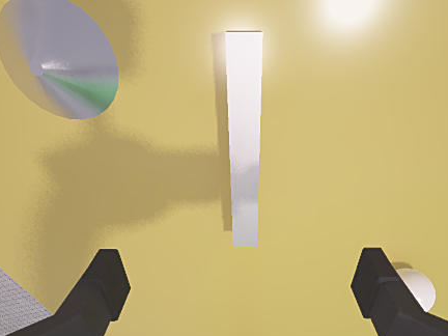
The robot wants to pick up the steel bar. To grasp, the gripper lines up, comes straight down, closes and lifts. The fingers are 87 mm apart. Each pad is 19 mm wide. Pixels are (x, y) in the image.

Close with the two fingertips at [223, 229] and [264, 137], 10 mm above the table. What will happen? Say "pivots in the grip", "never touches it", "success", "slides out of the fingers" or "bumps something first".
bumps something first
